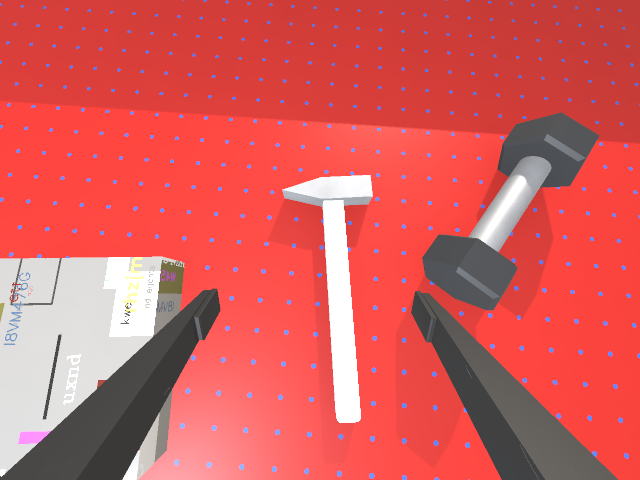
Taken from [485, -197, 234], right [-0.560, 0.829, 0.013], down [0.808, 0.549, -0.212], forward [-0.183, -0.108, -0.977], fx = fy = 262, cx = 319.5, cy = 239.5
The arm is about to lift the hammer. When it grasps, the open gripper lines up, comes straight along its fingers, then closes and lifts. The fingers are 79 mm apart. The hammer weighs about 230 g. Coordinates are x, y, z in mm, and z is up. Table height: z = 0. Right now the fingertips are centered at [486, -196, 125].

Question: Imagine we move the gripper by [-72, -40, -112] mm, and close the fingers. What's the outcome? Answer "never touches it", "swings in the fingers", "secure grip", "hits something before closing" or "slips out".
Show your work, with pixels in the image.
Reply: Open fingertips: [280, 203] and [369, 204]
Their height above the table: 13 mm
Way in: clear.
The fingers overlap it by 6 mm from their tips.
Width at the pads: 18 mm
Once gripped, the pads press on it head-on.
Weight: about 230 g
Center of mass: [335, 204]
The pads can hold that.
Answer: secure grip

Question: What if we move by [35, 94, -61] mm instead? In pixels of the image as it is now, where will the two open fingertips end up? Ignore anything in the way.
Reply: [349, 445] and [487, 446]

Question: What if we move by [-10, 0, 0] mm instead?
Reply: [235, 278] and [424, 280]

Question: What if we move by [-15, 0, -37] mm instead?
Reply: [260, 276] and [401, 277]

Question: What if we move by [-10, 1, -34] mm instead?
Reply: [255, 283] and [400, 285]

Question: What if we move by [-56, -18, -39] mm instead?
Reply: [279, 202] and [410, 204]

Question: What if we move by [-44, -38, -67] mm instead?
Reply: [250, 214] and [362, 215]

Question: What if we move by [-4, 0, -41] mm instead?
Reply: [249, 293] and [389, 295]
